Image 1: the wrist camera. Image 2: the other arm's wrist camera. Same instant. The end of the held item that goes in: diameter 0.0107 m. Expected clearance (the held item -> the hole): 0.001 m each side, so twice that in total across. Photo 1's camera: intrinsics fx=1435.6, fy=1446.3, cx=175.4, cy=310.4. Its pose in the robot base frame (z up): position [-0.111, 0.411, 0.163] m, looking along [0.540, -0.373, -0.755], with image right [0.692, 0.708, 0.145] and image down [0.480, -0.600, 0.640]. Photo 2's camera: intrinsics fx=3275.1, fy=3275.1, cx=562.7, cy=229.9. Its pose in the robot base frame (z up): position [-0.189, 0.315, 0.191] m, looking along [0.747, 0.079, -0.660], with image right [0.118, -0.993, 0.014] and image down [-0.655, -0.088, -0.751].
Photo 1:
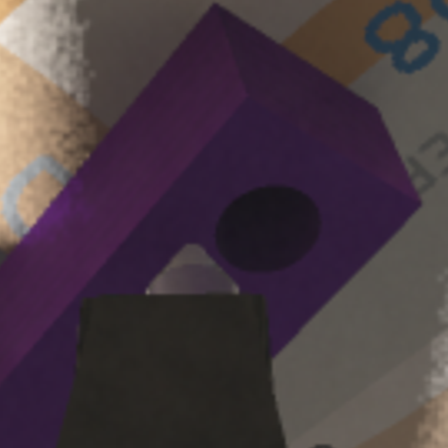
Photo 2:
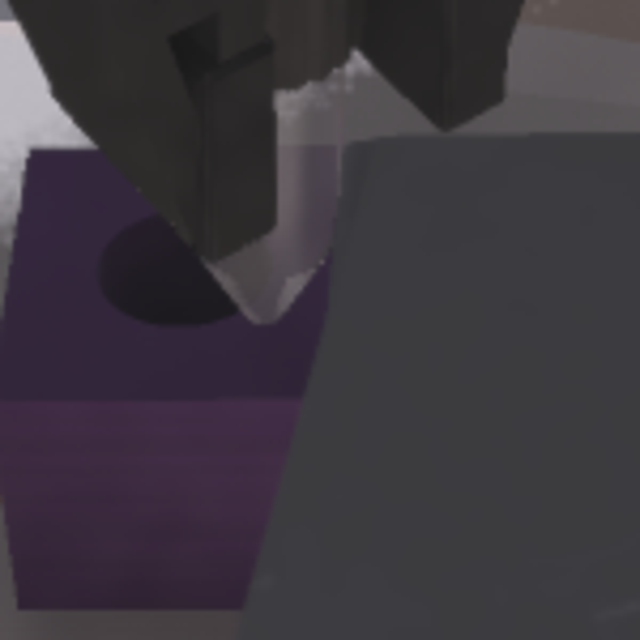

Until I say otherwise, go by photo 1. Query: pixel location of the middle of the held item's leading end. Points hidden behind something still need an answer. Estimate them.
(191, 253)
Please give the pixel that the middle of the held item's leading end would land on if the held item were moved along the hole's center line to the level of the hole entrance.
(188, 240)
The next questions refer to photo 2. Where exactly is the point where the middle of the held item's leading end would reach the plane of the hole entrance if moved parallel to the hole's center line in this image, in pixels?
(265, 334)
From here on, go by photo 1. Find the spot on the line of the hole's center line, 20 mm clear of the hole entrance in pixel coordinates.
(304, 342)
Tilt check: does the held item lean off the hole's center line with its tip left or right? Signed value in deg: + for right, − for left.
7
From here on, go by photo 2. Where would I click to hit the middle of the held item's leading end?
(263, 309)
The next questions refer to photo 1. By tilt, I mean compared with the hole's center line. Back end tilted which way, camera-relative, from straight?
Toward the camera.
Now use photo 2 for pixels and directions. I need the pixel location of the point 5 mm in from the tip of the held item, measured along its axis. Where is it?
(263, 264)
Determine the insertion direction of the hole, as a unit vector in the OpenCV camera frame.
[-0.01, 0.75, 0.66]
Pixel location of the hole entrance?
(184, 267)
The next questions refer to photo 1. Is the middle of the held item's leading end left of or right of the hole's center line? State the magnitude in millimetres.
left, 9.3 mm
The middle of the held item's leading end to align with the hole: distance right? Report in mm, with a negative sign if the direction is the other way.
9.3
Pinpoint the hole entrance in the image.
(268, 230)
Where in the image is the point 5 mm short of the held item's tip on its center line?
(192, 278)
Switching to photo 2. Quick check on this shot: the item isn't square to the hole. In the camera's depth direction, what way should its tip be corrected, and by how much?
Toward the camera, 9°
